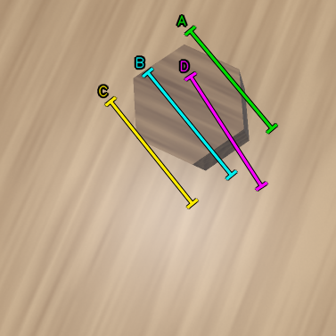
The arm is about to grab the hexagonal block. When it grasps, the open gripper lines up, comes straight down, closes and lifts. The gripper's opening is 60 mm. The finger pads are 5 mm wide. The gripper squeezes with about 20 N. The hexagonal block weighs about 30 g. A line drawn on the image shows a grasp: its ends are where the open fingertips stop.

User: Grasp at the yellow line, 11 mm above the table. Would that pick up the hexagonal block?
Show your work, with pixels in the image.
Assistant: Open fingertips: (110, 101) and (192, 203)
Way in: clear.
The fingers overlap it by 20 mm from their tips.
They only catch its edge, so the first finger pushes it aside.
Answer: No
